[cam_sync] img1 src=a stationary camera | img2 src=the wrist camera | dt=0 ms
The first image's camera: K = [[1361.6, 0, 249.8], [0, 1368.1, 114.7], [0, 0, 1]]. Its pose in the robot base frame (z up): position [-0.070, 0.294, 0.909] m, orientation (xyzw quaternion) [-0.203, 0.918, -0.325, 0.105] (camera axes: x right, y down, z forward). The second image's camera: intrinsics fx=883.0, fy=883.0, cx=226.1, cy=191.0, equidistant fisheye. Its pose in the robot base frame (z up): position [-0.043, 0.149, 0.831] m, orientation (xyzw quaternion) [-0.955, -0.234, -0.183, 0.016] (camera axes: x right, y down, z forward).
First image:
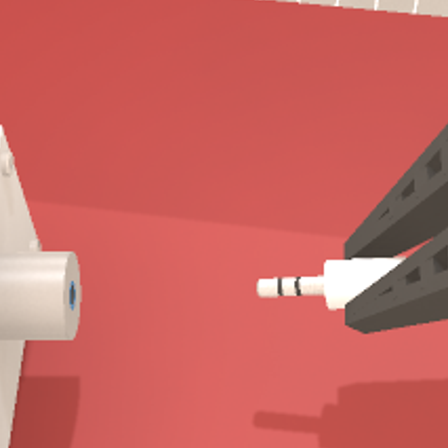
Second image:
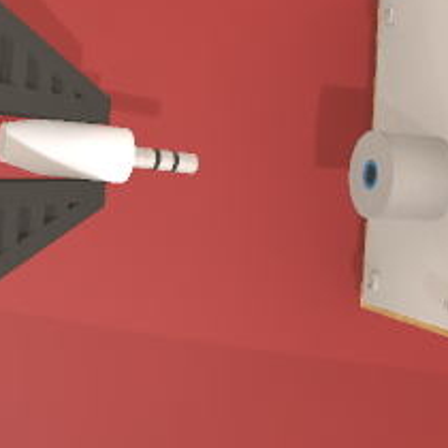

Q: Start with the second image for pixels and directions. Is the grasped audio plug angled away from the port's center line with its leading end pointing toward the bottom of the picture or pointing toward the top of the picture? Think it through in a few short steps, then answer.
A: Leading end at (195, 164)
30 mm back along its center line: (34, 145)
If it were straight, that would be at (27, 155)
The difference has a component of 10.2 px toward the top of the picture
At about 6.03 px/mm, that's 10.2 / 6.03 = 1.7 mm
Its rear end leans asin(1.7 / 30) = 3° that way, so its leading end points toward the bottom of the picture
So: down
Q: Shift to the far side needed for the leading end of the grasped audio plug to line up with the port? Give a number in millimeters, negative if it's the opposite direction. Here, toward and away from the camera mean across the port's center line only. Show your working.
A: The second image: leading end at (195, 164), port at (370, 174)
The first image: leading end at (258, 288), port at (72, 295)
Let g be the gap along the axis, d the offset away from the second image's camera, and s the offset downward in the second image
s ≈ -0.1 mm
In the second image it looks 31.0 mm out along the axis: 0.86 g + 0.51 d = 31.0
In the first image it looks -1.1 mm across the axis (down is positive): 0.53 d - 0.85 s = -1.1
Solving: g = 37.4 mm, d = -2.2 mm
So: 2.2
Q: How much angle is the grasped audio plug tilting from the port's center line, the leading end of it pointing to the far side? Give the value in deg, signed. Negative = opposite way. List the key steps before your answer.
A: If it were straight, the grasped audio plug would be seen about 71° from end-on
It's seen about 62° from end-on
Its rear end leans 71 - 62 = 9° to the near side, so its leading end points to the far side
So: 9
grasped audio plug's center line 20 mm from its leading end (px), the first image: (359, 283)
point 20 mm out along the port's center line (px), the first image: (172, 294)
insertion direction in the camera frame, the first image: [-1.00, 0.02, 0.06]
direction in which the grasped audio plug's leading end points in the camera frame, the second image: [0.86, 0.09, 0.50]
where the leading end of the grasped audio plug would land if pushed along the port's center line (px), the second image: (375, 174)
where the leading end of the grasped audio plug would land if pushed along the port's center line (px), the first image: (70, 289)
